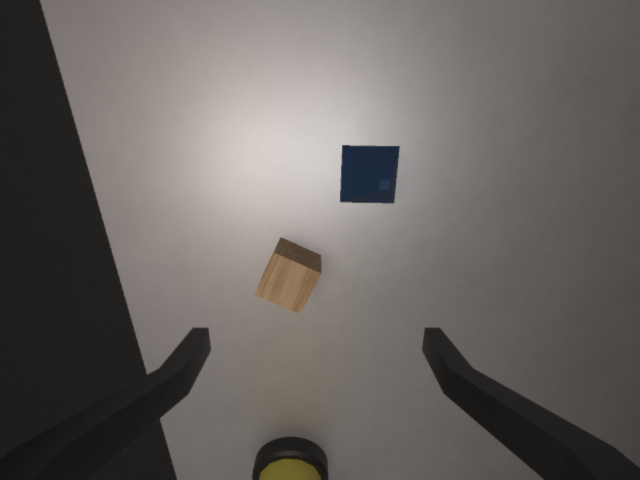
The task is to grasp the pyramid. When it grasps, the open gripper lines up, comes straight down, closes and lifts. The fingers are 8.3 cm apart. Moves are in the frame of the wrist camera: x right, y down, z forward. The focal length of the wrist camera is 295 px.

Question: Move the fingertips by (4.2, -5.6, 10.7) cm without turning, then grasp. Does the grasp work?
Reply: No.
